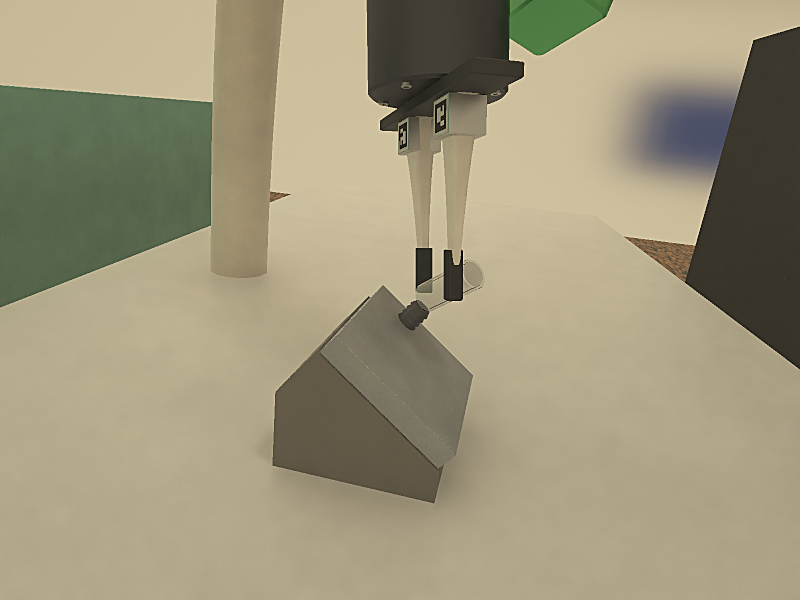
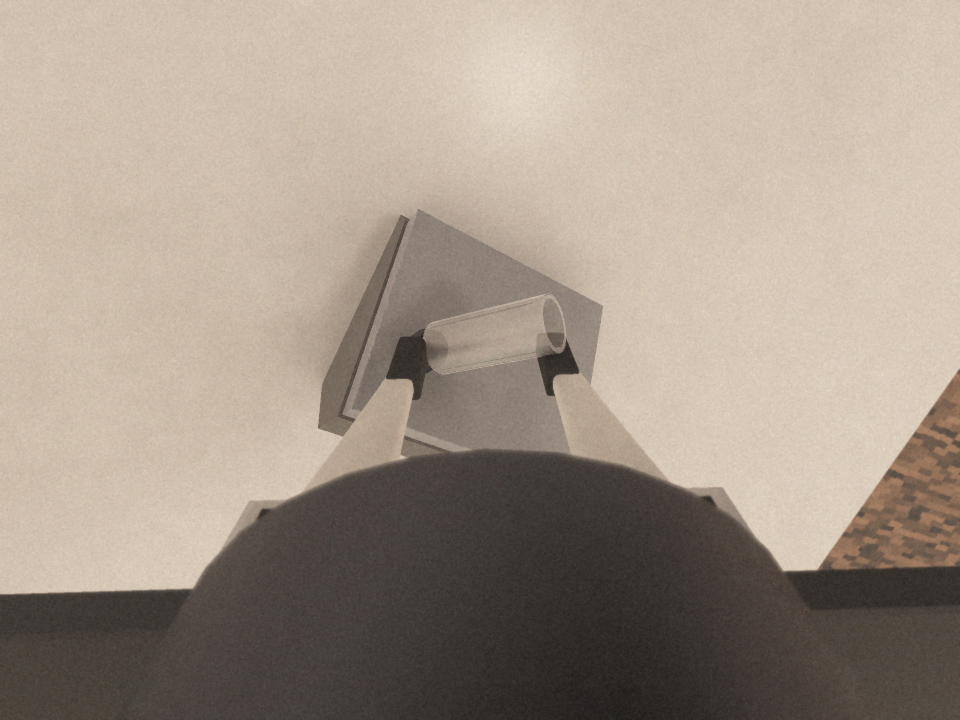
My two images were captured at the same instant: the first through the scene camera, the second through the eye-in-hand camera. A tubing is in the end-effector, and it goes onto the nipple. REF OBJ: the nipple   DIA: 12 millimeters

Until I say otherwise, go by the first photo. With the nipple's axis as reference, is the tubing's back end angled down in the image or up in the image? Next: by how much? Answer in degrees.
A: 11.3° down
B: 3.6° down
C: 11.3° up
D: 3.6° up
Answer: A
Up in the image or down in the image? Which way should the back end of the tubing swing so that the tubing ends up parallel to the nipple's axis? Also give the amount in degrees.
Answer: up, 11.3°
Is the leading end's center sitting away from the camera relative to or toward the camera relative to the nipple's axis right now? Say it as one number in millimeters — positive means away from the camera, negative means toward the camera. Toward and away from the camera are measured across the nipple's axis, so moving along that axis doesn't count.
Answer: -0.4
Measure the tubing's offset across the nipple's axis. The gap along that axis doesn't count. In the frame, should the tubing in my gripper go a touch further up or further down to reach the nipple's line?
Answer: down
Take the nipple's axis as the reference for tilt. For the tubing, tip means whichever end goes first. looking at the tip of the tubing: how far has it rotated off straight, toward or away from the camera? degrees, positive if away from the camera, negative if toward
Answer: +28.1°
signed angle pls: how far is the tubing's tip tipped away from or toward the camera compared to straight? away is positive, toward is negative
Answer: +28.1°
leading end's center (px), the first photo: [426, 297]
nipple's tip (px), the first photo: [422, 306]
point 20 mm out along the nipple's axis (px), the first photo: [450, 281]
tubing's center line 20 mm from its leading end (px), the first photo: [452, 284]
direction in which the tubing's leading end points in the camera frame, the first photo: [-0.59, 0.31, 0.75]
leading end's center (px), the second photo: [438, 348]
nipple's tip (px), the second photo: [433, 345]
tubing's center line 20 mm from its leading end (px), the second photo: [501, 334]
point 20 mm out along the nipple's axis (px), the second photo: [464, 325]
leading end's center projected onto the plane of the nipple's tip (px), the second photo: [431, 352]
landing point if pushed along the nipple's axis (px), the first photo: [419, 303]
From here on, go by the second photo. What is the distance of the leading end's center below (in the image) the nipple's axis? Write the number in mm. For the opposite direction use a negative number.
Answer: 2.2
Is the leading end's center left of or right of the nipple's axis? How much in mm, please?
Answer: left, 0.4 mm
